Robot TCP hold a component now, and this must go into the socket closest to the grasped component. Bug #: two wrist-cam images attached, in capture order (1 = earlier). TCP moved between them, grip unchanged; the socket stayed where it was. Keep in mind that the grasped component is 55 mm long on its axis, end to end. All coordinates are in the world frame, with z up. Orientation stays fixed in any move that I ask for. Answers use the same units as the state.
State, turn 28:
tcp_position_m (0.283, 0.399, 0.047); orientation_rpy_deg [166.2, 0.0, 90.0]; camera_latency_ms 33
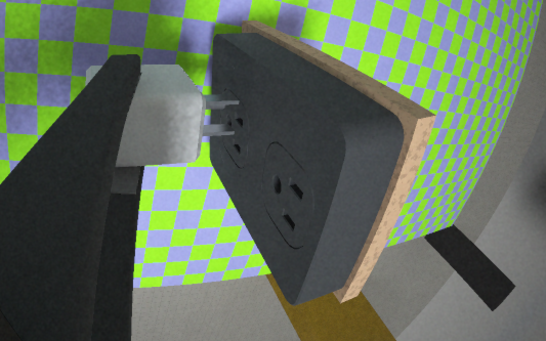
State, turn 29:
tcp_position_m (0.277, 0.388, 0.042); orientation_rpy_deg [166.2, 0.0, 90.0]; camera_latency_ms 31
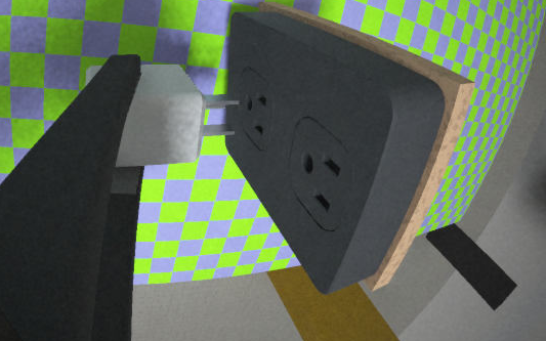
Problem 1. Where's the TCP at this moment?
(0.277, 0.388, 0.042)

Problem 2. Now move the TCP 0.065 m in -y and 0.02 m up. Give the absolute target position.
(0.277, 0.323, 0.062)

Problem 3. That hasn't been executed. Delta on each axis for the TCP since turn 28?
(-0.006, -0.011, -0.005)
